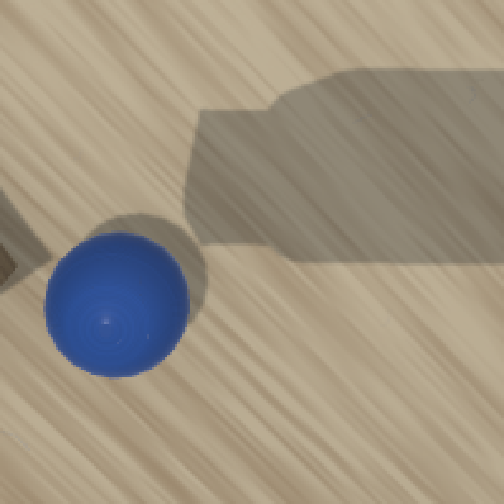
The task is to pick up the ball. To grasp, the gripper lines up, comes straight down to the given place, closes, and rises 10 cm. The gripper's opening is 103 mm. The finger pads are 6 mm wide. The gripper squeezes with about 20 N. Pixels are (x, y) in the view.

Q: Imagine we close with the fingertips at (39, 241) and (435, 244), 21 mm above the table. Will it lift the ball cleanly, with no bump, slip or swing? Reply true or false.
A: false
